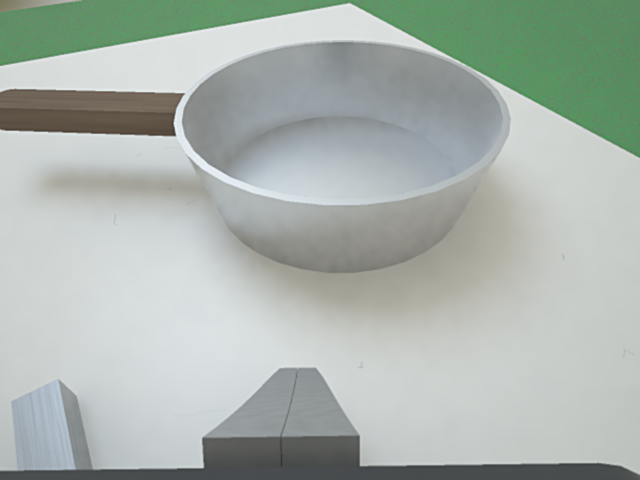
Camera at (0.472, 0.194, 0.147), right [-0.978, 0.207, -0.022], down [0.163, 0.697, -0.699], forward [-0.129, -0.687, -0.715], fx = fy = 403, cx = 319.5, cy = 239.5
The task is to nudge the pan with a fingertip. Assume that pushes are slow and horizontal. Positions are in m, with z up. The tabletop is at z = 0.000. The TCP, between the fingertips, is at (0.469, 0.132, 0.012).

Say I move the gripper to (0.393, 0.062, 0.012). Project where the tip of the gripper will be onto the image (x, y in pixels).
(426, 219)

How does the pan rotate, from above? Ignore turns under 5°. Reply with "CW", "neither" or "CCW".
CCW
